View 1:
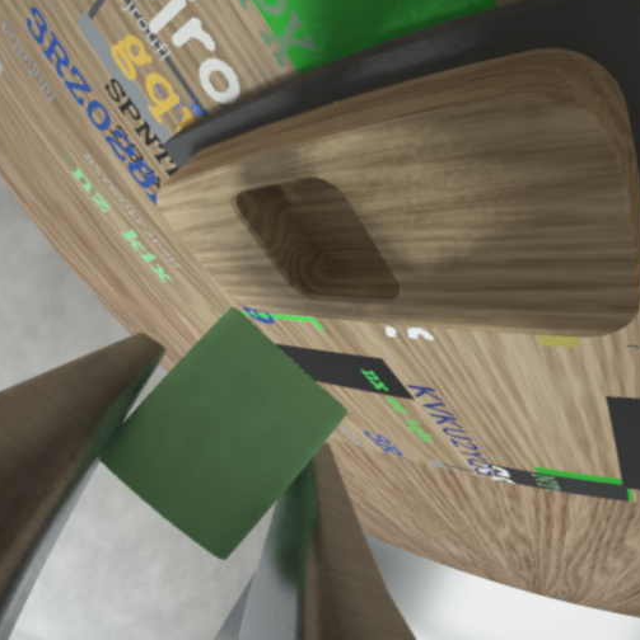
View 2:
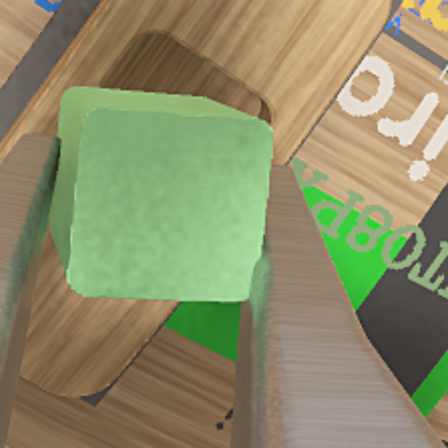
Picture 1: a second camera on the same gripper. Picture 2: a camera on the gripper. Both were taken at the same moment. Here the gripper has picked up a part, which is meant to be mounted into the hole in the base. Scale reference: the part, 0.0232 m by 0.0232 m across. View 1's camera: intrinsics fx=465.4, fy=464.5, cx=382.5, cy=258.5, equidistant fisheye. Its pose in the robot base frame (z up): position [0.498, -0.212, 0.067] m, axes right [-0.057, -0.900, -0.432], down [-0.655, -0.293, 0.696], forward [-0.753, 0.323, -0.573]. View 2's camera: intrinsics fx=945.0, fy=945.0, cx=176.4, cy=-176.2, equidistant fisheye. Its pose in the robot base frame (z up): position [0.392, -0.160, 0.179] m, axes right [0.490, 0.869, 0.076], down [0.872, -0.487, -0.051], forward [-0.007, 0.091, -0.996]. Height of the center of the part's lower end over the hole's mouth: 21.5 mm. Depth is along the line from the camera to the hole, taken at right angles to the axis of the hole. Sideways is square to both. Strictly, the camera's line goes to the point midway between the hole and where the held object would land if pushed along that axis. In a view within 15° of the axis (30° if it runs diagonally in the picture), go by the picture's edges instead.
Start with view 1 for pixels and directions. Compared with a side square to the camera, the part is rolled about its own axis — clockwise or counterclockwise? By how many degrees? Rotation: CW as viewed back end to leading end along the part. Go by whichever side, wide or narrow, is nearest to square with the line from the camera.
clockwise, 7 deg
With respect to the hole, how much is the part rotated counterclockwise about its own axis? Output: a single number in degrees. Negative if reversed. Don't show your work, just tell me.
29
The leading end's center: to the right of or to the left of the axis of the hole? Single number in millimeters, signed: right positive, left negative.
7
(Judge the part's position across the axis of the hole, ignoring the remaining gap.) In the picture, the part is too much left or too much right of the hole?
Too much right
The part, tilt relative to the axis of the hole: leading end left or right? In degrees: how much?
right, 7 deg
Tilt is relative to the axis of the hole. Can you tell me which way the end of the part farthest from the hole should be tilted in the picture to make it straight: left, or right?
Right
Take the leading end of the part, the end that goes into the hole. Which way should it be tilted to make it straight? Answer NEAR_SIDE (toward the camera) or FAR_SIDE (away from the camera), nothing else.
FAR_SIDE
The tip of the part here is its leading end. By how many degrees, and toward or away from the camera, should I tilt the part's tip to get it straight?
8 degrees, away from the camera.
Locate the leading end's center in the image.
[277, 364]
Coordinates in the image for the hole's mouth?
[312, 248]
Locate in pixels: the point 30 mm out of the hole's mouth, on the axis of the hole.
[215, 380]
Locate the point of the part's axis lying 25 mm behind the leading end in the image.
[177, 477]
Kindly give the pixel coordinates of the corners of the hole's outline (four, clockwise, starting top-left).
[225, 196], [329, 175], [407, 303], [300, 297]
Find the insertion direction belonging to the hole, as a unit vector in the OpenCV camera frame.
[0.43, -0.70, 0.57]
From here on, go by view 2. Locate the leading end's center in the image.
[133, 168]
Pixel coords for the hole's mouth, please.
[168, 134]
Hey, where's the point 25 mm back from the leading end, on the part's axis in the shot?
[165, 202]
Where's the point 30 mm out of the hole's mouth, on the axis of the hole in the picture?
[183, 192]
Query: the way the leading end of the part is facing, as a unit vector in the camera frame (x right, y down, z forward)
[-0.20, 0.19, 0.96]
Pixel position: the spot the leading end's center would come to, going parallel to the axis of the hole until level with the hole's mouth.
[129, 129]
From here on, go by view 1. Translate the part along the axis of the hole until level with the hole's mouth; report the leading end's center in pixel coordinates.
[340, 271]
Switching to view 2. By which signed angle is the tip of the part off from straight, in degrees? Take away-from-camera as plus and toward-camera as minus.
+7°
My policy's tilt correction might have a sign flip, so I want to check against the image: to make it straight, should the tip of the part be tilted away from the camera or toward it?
The tip should be tilted toward the camera.
